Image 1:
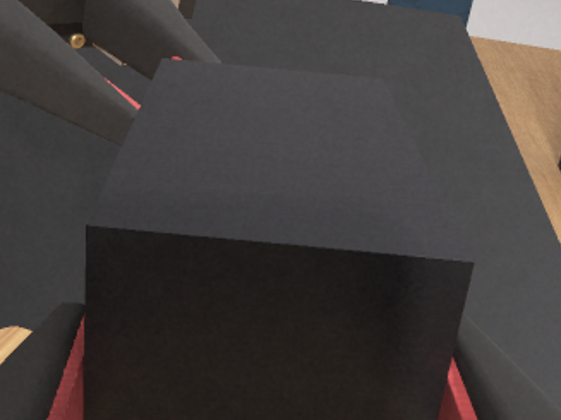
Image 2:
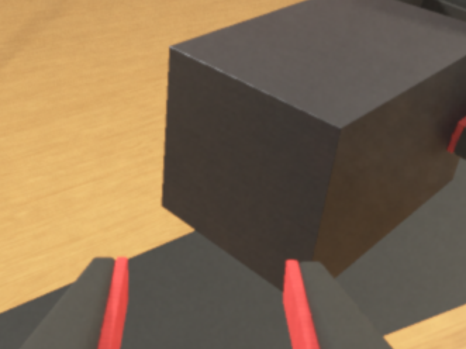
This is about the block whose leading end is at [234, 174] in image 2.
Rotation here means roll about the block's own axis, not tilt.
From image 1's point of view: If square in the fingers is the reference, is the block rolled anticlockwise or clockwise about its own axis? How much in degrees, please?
4° clockwise
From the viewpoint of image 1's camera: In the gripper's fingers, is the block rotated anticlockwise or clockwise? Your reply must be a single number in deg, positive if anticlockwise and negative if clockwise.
-4
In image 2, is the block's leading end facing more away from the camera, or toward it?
toward
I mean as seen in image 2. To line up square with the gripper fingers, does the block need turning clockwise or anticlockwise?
clockwise
